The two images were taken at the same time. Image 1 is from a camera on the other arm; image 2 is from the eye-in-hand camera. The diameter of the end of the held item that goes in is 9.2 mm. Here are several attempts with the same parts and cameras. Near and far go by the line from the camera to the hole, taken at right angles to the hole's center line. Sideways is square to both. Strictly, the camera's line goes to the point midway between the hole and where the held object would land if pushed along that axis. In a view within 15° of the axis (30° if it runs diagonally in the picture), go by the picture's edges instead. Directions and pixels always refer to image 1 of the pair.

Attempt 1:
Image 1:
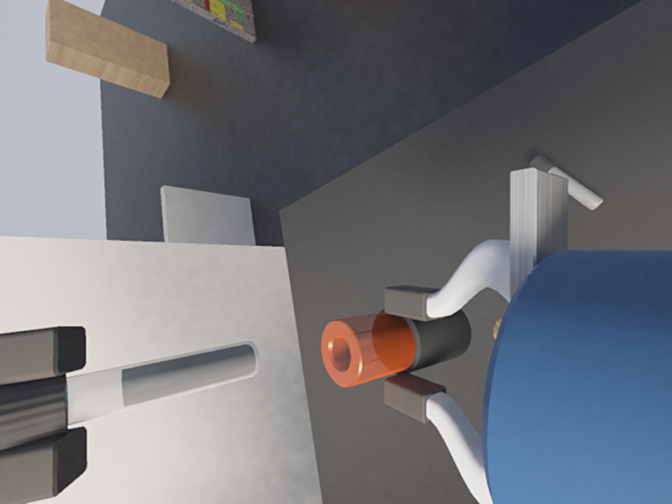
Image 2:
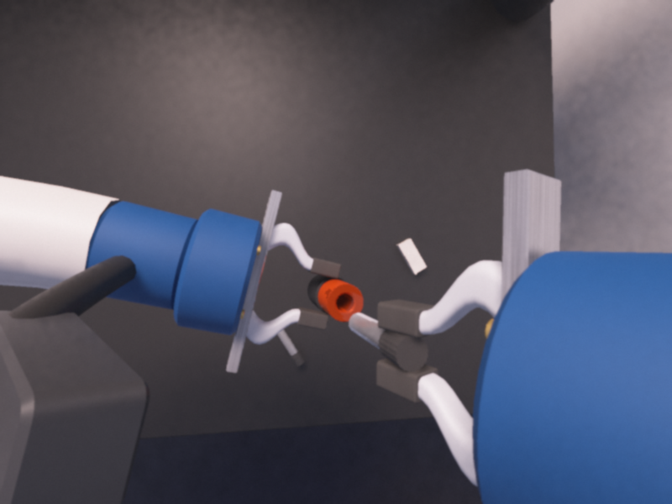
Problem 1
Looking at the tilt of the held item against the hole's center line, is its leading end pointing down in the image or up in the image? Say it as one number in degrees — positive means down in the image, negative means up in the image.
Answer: -1.6
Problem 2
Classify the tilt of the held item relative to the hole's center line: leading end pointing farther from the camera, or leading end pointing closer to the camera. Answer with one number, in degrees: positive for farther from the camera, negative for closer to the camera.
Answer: -1.4
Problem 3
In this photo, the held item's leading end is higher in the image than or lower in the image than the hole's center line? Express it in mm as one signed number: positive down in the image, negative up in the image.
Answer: -4
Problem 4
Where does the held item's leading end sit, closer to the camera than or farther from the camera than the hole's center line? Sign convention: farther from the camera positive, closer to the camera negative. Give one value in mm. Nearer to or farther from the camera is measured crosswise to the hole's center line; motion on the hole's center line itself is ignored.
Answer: -3
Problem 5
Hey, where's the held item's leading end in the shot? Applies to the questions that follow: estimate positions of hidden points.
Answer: (253, 357)
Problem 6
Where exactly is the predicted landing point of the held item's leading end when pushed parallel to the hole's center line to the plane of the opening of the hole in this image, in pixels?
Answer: (341, 339)

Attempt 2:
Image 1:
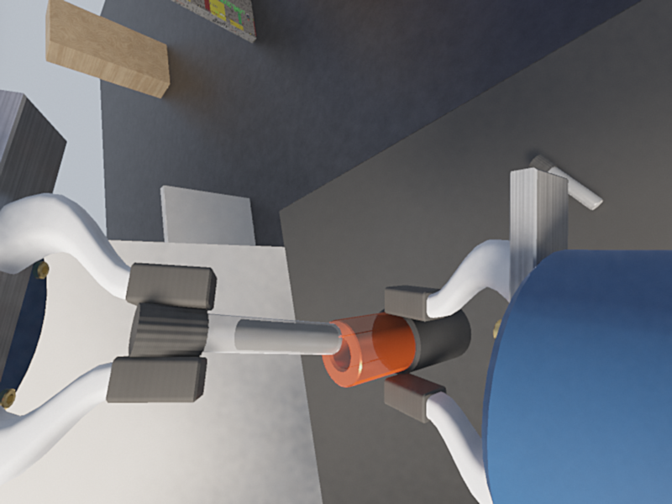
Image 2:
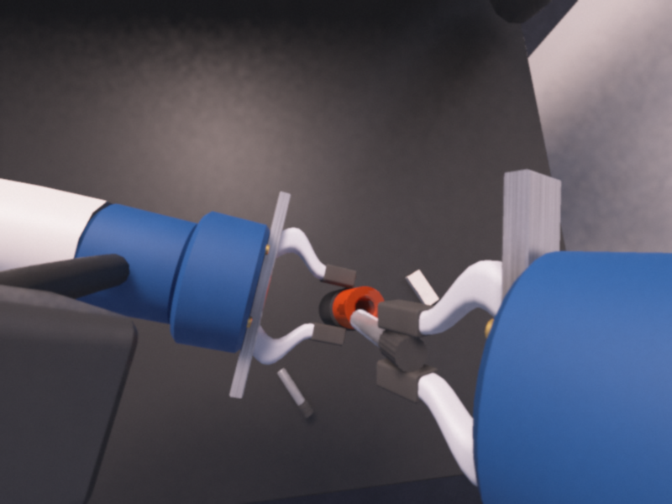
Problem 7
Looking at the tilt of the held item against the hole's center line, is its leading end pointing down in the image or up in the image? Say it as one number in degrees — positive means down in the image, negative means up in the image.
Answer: 10.9
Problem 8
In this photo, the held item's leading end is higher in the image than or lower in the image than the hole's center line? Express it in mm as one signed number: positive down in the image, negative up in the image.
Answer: -5
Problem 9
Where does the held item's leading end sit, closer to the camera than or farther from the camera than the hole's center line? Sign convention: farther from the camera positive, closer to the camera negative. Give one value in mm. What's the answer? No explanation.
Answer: -6
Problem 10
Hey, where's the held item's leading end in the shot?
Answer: (334, 338)
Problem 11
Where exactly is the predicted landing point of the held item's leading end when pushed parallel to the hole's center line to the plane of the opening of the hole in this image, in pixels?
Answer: (346, 336)

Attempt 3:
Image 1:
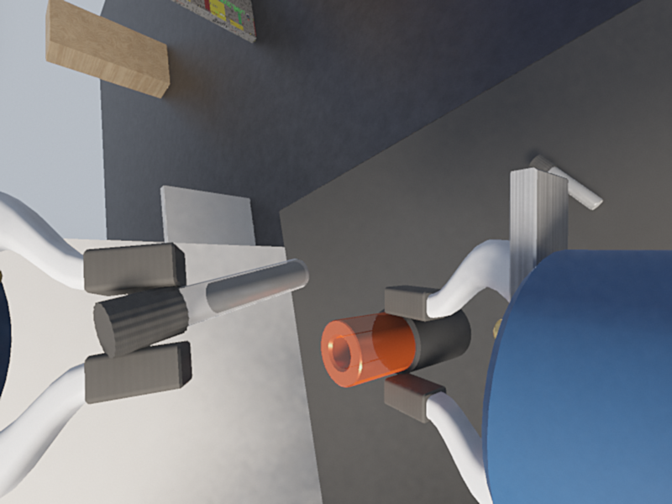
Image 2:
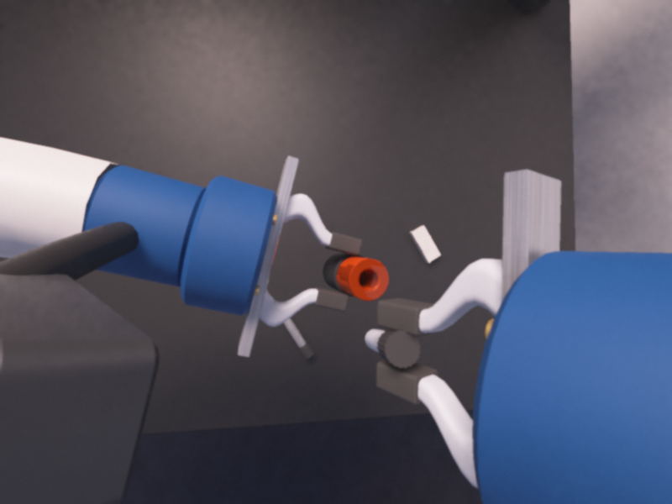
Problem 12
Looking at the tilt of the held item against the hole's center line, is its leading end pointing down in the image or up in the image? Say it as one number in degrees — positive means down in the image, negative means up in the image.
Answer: -11.8
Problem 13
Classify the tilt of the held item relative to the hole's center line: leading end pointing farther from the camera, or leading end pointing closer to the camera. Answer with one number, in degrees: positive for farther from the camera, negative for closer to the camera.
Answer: 11.1
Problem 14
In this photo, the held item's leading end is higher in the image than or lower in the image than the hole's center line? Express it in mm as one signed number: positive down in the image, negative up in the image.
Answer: -27
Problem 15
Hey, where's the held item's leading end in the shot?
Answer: (299, 272)
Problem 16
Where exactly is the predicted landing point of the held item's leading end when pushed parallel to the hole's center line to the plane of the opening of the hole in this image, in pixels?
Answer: (330, 271)

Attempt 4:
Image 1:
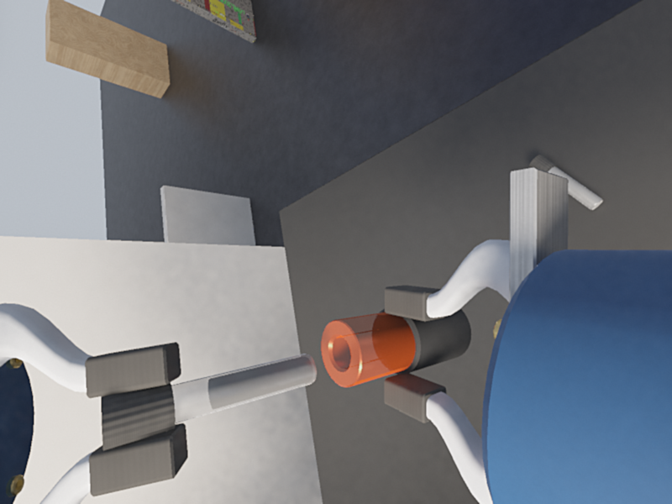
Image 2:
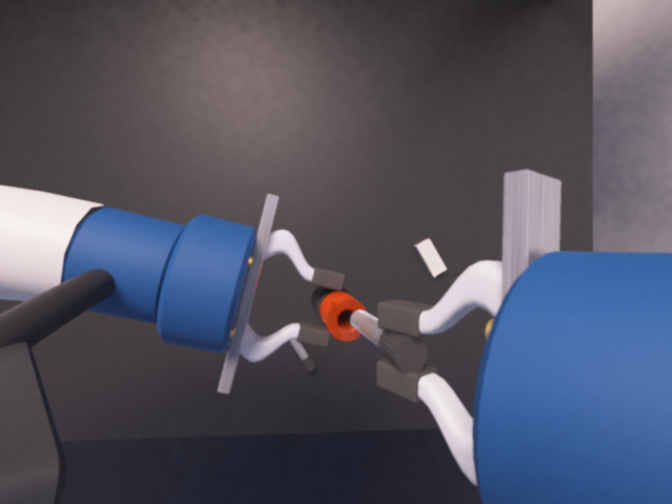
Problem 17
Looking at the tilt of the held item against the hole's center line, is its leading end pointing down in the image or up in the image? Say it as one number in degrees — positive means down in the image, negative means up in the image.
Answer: -0.9
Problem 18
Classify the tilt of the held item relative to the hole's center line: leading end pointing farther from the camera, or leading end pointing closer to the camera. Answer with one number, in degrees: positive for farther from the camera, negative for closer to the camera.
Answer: -3.9
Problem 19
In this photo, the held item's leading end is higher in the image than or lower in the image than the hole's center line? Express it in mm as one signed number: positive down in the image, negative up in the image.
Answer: 2
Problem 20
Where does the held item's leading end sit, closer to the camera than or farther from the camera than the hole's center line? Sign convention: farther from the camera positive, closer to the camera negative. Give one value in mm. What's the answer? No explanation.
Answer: 4
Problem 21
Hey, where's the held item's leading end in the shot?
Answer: (309, 367)
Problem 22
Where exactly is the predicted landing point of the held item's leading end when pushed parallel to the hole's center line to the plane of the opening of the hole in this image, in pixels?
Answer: (334, 361)
